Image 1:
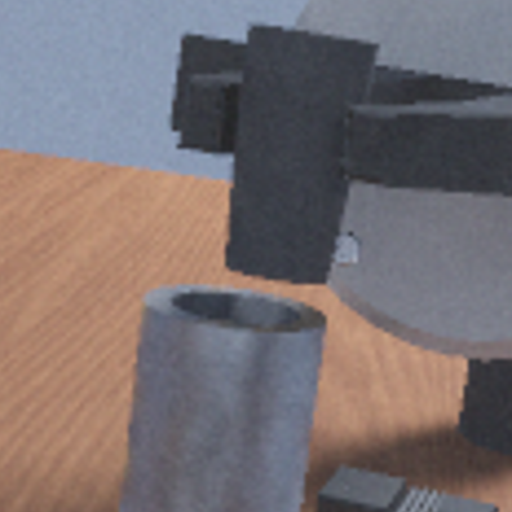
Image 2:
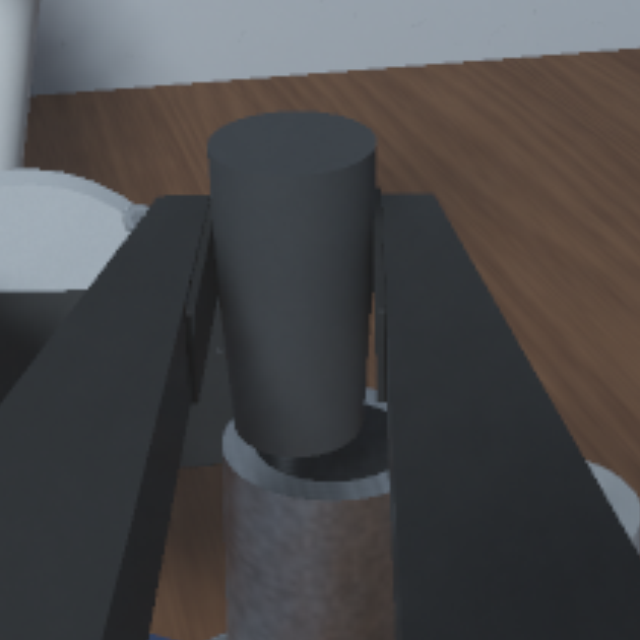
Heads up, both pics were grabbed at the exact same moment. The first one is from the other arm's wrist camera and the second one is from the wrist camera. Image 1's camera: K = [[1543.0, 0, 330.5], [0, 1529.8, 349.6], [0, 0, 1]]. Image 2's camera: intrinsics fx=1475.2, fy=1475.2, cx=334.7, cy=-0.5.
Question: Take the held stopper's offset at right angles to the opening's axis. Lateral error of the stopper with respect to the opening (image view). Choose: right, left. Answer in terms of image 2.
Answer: Left
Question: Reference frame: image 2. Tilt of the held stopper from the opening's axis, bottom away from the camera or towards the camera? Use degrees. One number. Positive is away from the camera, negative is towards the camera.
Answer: 4
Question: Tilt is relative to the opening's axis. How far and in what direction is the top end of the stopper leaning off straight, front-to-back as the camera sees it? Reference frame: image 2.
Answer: 4° toward the camera
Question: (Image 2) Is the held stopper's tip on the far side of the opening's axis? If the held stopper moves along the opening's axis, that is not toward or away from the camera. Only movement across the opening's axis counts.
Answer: no
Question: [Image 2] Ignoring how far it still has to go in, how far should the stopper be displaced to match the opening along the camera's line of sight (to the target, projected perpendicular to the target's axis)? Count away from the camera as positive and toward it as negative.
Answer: +2.8 mm
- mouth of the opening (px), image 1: [235, 307]
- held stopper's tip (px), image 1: [275, 273]
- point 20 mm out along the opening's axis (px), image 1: [262, 96]
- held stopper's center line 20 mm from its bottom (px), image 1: [309, 63]
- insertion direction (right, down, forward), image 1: [-0.14, 0.96, 0.24]
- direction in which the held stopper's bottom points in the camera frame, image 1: [-0.16, 0.97, 0.18]
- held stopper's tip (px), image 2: [298, 419]
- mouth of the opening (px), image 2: [332, 439]
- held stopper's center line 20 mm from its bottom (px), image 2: [292, 177]
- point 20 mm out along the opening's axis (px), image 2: [330, 199]
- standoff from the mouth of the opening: 3.3 mm
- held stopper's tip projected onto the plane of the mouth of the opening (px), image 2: [299, 458]
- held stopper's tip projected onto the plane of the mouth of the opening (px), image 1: [271, 307]
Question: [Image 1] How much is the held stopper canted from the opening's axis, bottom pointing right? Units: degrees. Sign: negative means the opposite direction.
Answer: -2
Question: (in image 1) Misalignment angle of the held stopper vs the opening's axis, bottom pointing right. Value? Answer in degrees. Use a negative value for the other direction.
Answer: -2
